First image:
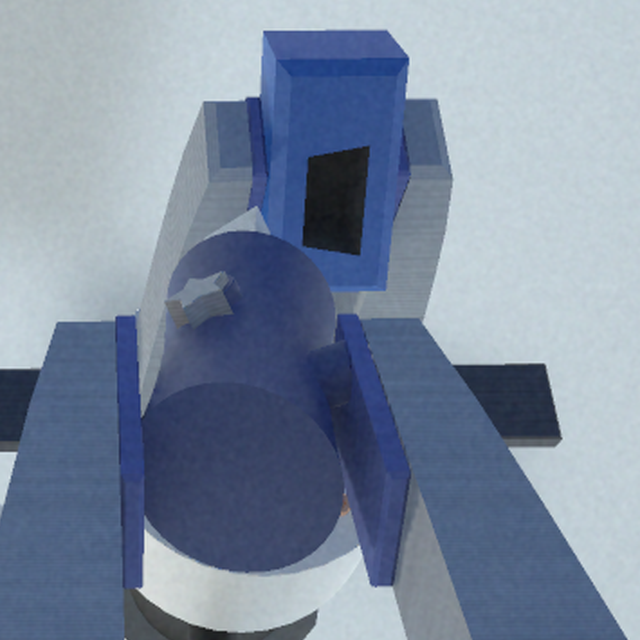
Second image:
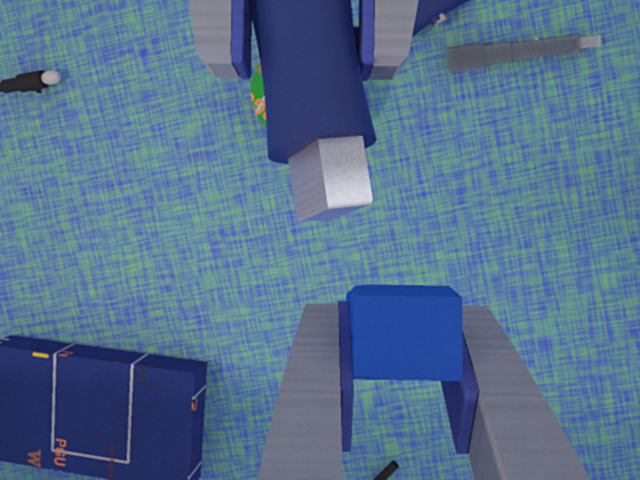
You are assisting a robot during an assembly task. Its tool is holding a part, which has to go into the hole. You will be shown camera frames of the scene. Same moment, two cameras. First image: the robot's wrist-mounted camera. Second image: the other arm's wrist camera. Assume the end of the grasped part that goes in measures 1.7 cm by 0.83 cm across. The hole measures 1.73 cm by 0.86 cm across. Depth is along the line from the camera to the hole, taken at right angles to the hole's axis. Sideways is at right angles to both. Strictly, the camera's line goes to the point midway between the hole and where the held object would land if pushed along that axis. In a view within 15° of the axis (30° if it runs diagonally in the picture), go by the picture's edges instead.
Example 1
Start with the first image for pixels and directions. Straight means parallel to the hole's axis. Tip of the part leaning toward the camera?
No

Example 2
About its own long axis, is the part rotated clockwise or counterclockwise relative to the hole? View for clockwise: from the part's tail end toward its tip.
counterclockwise

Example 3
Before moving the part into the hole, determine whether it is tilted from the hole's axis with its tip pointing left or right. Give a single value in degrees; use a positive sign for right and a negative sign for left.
8

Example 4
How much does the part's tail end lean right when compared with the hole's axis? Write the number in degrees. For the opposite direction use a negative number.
-8

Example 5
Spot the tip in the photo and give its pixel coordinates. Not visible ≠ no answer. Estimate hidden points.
(254, 268)

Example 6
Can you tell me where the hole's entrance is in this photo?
(335, 202)

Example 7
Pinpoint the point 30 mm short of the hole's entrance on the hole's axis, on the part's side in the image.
(380, 303)

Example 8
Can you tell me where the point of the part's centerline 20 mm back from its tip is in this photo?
(247, 340)

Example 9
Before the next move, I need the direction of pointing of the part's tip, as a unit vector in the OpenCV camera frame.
[0.17, -0.39, 0.91]

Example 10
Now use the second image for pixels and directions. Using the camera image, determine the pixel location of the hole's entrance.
(398, 285)

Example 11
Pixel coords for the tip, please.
(331, 214)

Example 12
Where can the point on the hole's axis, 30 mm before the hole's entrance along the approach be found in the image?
(398, 132)

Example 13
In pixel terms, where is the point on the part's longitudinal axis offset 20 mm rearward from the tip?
(316, 112)

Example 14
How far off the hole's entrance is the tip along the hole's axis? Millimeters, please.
13 mm

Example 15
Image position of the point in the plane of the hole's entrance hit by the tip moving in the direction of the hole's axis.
(330, 284)

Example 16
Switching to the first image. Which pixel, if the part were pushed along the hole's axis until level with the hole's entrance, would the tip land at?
(242, 226)
